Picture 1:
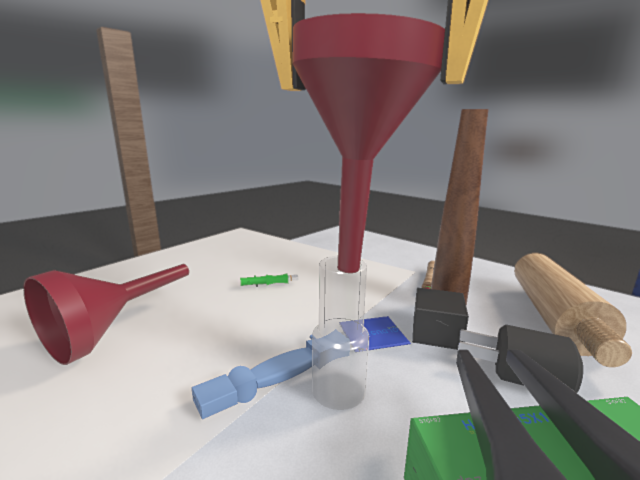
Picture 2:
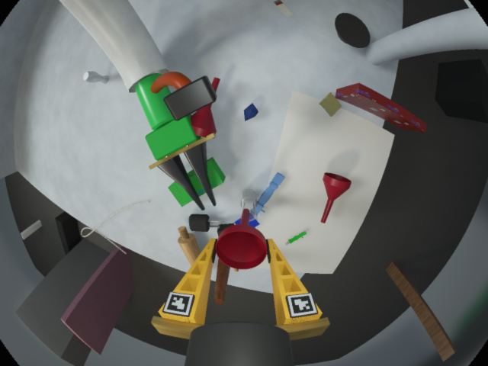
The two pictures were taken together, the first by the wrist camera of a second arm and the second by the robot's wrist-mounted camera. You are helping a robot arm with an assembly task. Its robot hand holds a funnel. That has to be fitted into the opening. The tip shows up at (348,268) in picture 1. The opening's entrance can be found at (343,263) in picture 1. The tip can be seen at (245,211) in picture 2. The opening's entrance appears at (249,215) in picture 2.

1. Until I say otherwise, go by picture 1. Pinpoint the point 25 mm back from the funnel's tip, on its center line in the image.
(353,207)

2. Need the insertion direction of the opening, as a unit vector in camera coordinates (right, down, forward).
[-0.01, 0.95, 0.32]

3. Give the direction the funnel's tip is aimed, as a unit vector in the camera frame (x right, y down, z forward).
[-0.05, 0.93, 0.35]

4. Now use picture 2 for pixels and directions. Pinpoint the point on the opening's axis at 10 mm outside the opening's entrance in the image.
(249,218)

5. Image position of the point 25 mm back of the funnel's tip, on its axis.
(244,221)

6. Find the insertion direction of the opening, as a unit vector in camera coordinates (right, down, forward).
[0.01, -0.33, 0.94]

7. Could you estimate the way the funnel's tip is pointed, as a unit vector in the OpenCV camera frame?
[0.07, -0.31, 0.95]

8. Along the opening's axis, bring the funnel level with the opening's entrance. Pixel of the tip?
(245,211)

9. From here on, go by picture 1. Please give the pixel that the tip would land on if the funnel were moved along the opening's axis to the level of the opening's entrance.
(348,269)

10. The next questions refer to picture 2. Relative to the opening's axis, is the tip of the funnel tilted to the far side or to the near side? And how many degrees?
1 degree to the far side

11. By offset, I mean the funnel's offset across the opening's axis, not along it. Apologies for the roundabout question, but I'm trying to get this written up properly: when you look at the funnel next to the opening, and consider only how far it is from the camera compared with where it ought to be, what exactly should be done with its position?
Move it farther from the camera

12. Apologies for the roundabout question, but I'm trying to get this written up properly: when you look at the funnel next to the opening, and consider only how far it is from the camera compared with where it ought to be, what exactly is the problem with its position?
It's too close to the camera

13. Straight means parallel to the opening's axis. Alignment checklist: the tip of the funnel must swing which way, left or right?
left

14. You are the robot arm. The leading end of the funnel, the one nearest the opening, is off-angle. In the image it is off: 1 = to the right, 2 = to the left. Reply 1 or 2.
1

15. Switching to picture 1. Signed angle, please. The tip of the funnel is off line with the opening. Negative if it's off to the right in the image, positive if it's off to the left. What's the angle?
2°

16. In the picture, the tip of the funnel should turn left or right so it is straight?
right
